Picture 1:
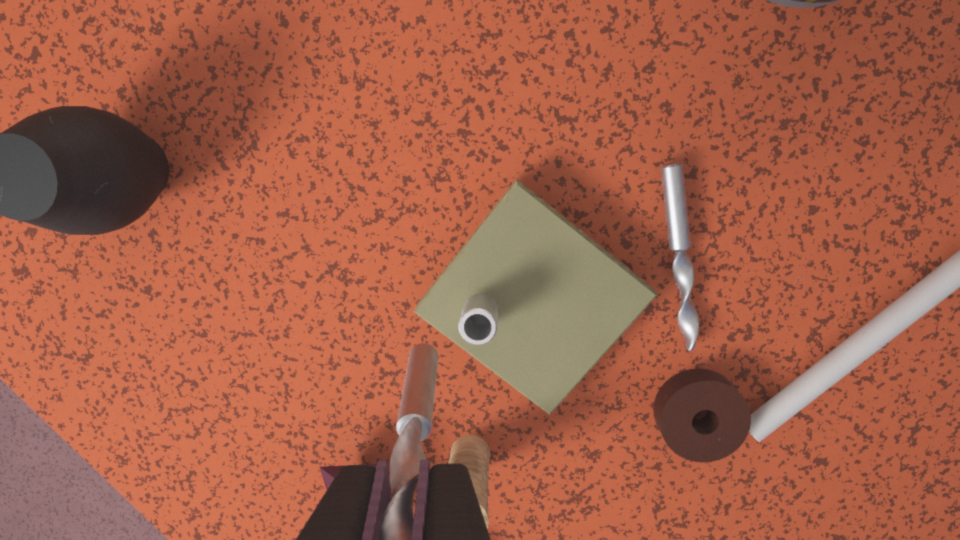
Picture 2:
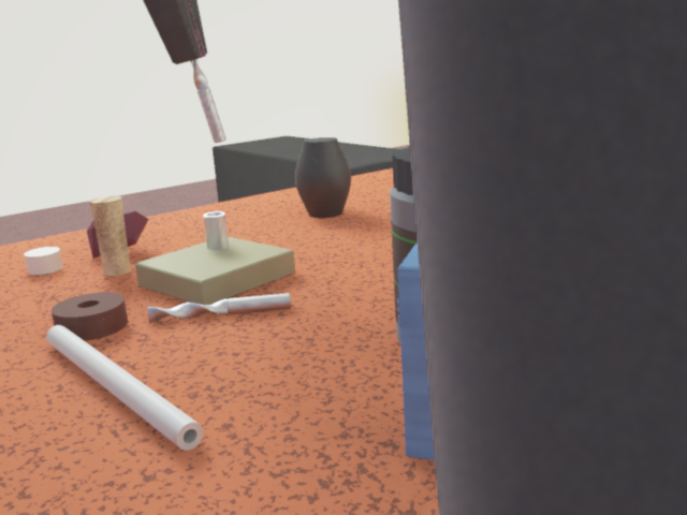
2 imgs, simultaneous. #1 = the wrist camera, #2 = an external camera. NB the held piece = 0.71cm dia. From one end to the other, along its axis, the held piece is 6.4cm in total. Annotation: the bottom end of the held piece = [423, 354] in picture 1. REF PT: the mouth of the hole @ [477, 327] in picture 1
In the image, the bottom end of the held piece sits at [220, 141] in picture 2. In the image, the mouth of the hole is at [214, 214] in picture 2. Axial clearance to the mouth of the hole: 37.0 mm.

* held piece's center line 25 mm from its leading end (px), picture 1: [415, 418]
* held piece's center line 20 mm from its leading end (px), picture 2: [208, 105]
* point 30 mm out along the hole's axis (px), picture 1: [471, 363]
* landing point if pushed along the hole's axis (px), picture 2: [228, 209]

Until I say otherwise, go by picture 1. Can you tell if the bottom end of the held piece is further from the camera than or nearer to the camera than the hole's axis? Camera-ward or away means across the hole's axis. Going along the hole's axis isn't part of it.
nearer

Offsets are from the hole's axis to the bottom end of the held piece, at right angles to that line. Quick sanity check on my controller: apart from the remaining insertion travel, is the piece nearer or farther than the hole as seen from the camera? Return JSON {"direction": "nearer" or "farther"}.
{"direction": "nearer"}
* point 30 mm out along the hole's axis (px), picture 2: [207, 158]
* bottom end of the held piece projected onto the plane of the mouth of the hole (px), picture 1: [441, 310]

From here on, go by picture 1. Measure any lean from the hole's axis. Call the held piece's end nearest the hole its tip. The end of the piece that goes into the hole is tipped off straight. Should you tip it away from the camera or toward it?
away

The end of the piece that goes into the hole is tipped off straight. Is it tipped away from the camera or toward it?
toward

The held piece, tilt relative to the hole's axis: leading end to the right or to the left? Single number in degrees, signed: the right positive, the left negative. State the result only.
-6

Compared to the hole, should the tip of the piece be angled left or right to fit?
Right.

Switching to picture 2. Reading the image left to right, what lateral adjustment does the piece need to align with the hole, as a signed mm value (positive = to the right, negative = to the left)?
-7.8 mm
